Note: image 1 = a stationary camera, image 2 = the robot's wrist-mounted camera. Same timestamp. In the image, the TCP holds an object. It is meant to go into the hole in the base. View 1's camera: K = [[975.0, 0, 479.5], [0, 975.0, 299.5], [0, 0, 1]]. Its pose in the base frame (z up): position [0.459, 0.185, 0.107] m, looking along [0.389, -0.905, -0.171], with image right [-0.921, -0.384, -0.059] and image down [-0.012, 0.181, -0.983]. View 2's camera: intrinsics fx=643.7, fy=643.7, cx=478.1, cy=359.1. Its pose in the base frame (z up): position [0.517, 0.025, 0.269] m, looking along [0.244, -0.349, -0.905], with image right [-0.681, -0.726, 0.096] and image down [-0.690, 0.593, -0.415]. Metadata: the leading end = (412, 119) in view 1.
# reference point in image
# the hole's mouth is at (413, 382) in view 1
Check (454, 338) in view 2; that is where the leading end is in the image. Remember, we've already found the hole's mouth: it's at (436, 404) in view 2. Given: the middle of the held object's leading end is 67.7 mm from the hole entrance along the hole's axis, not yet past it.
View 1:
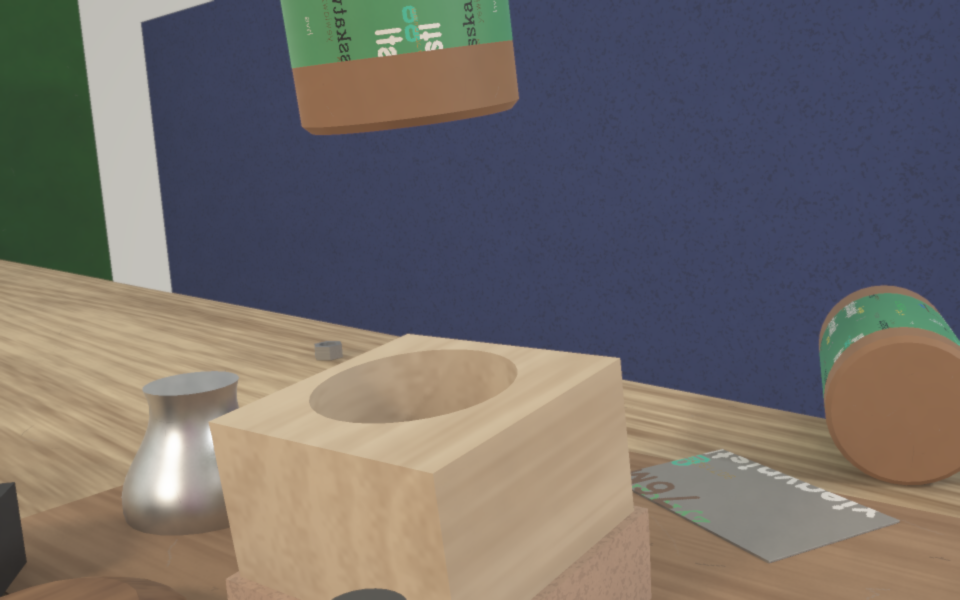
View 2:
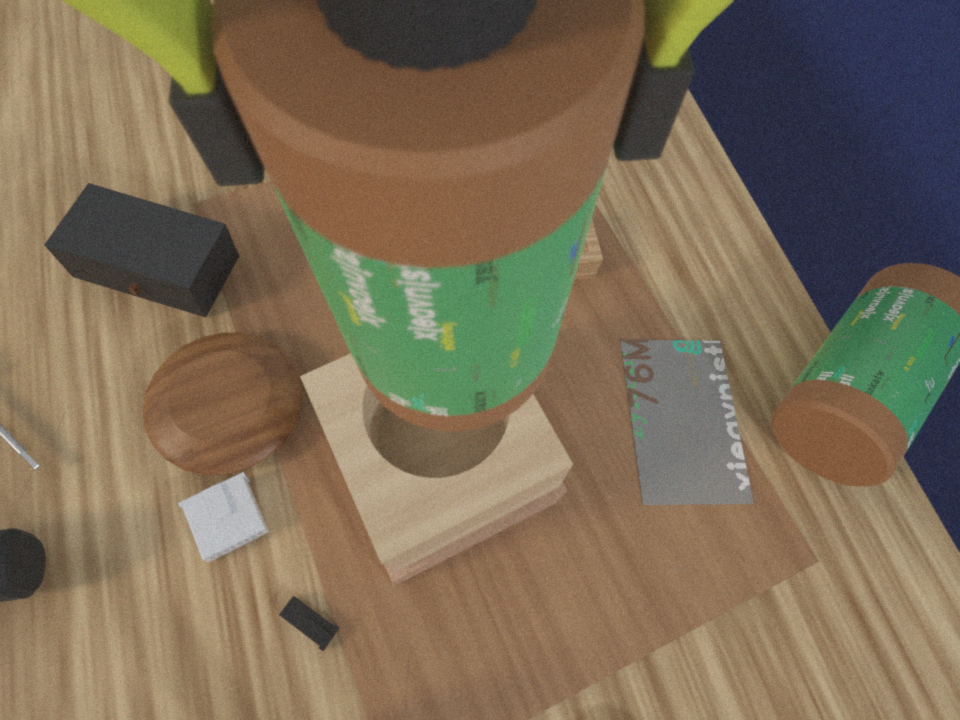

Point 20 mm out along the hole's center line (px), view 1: (402, 310)
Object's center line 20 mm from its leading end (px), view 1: (400, 36)
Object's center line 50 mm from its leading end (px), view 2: (446, 238)
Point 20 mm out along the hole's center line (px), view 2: (433, 386)
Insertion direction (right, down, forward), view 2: [-0.01, 0.37, 0.93]
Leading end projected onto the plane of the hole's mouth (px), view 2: (459, 412)
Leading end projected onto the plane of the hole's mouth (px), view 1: (447, 377)

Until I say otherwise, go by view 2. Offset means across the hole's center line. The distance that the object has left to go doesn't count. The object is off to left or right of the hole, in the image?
Right

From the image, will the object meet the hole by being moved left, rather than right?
Yes

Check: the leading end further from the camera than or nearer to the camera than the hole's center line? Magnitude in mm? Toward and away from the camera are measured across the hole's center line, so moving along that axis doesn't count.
Nearer, 4.2 mm

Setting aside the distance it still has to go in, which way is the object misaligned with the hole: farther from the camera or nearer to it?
Nearer
